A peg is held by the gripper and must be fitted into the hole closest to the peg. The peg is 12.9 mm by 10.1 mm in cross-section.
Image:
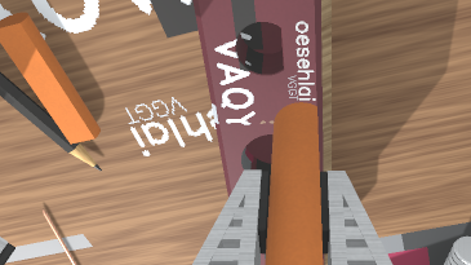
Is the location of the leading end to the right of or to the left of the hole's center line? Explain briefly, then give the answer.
Leading end at [301, 125], hole at [264, 49]
Gap along the axis ≈ 24.8 mm
Pushed straight in, it lands at [301, 70]
Its miss has a component of 38.1 px to the right
Scale that way ≈ 3.83 px/mm
Offset = 38.1 / 3.83 = 9.9 mm
So: Right
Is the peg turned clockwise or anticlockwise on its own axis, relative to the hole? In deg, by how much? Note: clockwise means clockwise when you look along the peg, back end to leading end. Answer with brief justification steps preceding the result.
Across its leading end, its midline runs from [279, 125] to [322, 126]
Matched to the hole, that would run from [279, 126] to [322, 125]
So it's rolled about 2° clockwise
So: Clockwise, 2 deg
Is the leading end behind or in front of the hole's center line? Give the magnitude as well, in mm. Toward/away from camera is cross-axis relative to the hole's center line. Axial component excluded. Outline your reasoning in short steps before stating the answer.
Leading end at [301, 125], hole at [264, 49]
Gap along the axis ≈ 24.8 mm
Pushed straight in, it lands at [301, 70]
Its miss has a component of 18.6 px away from the viewer
Scale that way ≈ 3.47 px/mm
Offset = 18.6 / 3.47 = 5.4 mm
So: Behind, 5.4 mm
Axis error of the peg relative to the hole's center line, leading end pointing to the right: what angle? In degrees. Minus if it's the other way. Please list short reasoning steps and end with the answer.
Leading end at [301, 125]
30 mm back along its center line: [301, 216]
If it were straight, that would be at [300, 216]
The difference has a component of 0.5 px to the right
At about 5.11 px/mm, that's 0.5 / 5.11 = 0.1 mm
Its back end leans asin(0.1 / 30) = 0° that way
So: 0
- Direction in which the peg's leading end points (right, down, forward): [-0.02, -0.71, 0.71]
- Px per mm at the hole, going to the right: 3.9
